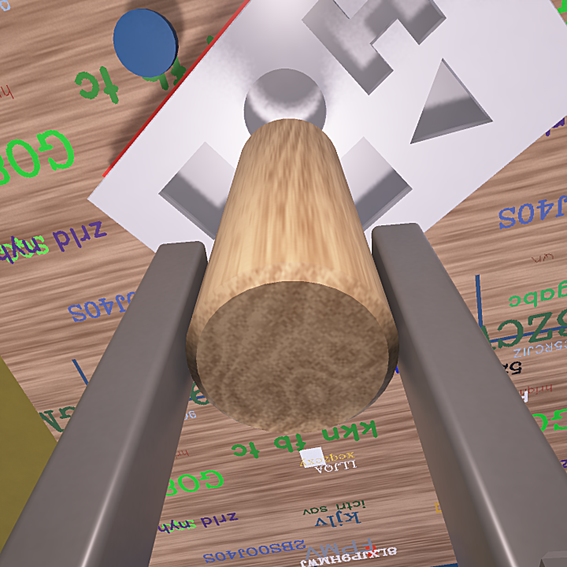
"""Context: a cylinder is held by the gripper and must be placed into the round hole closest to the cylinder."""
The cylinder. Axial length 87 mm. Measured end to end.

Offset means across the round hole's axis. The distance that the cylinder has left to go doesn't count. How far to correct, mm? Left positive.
1 mm

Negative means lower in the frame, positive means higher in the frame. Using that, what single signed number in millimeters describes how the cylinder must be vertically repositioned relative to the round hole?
+7 mm

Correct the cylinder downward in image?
No

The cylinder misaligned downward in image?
Yes
